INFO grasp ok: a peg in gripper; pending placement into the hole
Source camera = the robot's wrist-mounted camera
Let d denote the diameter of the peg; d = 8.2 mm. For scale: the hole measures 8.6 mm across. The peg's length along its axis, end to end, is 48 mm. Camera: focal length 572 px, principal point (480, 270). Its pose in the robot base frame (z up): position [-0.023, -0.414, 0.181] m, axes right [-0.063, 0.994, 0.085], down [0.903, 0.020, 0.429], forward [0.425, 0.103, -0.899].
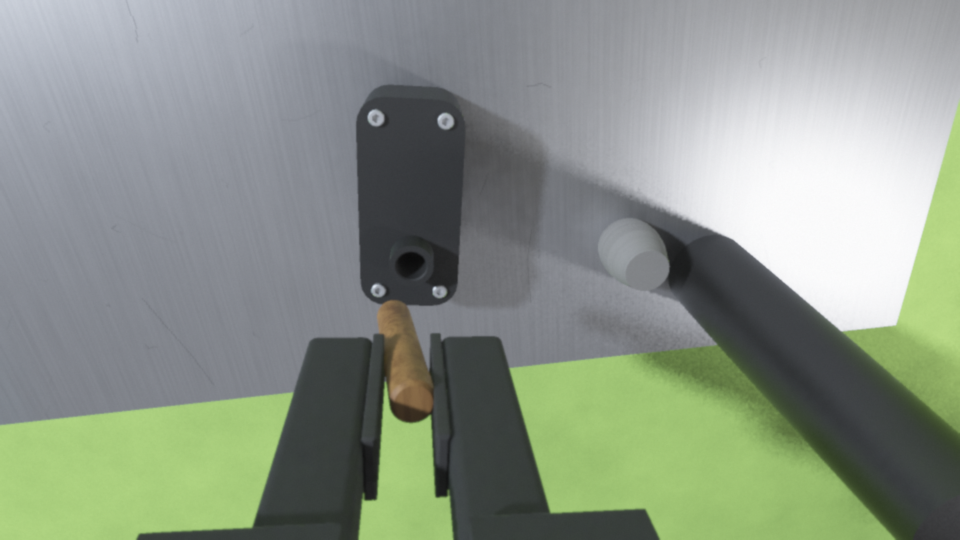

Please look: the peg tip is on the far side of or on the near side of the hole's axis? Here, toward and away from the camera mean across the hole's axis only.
Far side
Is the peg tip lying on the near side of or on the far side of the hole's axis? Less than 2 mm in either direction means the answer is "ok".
Far side
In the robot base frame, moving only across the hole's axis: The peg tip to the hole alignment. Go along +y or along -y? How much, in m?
0.004 m +y
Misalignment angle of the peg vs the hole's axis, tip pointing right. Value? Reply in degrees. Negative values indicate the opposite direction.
-6
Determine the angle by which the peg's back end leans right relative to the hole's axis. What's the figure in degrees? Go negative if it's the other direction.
6
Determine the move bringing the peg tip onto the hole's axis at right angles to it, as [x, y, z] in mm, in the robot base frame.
[-2.4, 3.9, 0.0]
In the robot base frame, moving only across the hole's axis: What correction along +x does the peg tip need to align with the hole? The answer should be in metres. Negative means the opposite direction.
-0.002
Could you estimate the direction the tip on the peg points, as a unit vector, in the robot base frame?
[0.20, -0.12, -0.97]
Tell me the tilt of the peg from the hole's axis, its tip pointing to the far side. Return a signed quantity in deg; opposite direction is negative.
12
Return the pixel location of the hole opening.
(411, 266)
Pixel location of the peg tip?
(393, 315)
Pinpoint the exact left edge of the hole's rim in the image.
(396, 265)
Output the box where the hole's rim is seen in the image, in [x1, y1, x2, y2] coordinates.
[396, 252, 426, 279]
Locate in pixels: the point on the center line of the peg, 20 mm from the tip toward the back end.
(400, 344)
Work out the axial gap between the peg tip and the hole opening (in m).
0.024
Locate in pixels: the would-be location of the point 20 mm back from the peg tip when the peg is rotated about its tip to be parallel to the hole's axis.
(388, 360)
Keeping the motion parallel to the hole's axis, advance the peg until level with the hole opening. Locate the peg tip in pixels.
(397, 273)
